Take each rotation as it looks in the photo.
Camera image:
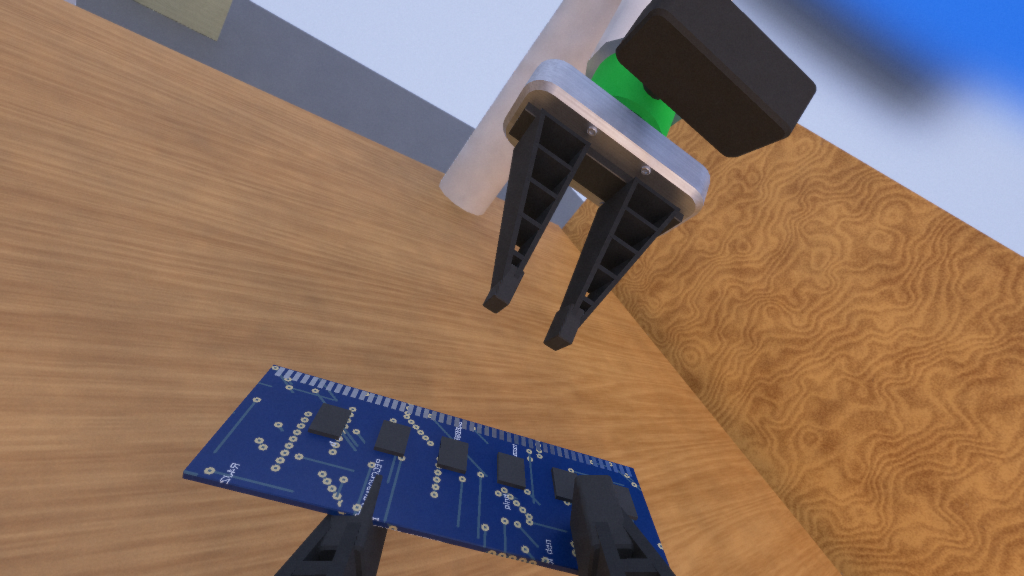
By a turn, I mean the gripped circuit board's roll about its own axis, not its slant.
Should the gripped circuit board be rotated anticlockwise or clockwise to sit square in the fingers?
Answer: anticlockwise

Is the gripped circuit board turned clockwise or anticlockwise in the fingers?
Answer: clockwise
